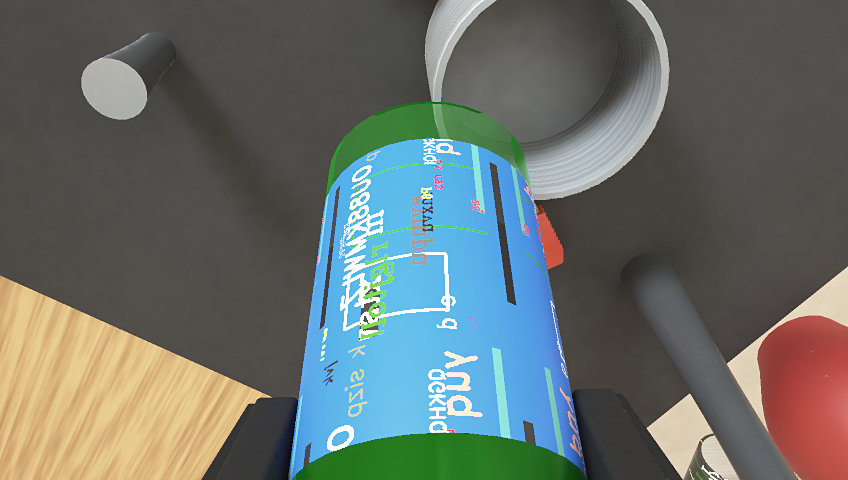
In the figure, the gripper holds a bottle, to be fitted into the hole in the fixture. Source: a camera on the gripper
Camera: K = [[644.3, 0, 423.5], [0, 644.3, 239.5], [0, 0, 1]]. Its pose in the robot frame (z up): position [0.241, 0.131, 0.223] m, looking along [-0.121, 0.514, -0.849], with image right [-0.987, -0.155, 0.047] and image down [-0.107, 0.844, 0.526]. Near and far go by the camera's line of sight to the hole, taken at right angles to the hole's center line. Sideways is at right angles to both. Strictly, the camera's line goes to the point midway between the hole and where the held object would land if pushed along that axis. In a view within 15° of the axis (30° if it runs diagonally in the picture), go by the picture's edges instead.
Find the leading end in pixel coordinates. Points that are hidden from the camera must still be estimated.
[428, 180]
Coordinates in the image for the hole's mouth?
[550, 96]
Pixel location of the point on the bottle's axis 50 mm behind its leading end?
[432, 323]
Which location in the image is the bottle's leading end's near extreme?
[393, 109]
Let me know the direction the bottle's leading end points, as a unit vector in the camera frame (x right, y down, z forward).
[-0.01, -0.73, 0.69]
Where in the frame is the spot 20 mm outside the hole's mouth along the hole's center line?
[567, 122]
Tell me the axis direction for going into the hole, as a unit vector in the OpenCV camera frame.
[-0.05, -0.53, 0.85]
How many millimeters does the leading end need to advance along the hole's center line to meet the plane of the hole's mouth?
10.7 mm
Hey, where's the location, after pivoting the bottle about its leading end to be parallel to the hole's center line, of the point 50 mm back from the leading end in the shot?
[440, 282]
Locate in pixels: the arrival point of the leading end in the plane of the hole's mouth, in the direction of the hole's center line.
[426, 164]
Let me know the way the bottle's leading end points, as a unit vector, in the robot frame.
[0.01, -0.26, -0.97]
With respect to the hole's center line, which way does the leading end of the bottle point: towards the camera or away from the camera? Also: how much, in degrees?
towards, 13 degrees
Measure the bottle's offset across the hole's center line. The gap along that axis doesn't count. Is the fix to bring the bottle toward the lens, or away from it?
Toward the lens, 6.9 mm.
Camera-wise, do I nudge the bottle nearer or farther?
nearer
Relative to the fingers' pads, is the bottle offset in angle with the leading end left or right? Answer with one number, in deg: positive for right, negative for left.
0
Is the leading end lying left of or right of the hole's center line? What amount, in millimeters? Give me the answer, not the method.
left, 40.4 mm
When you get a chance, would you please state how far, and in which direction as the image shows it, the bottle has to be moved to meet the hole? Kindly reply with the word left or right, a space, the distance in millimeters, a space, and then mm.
right 40.4 mm
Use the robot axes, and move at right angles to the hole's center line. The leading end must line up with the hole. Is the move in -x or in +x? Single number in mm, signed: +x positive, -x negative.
-31.8
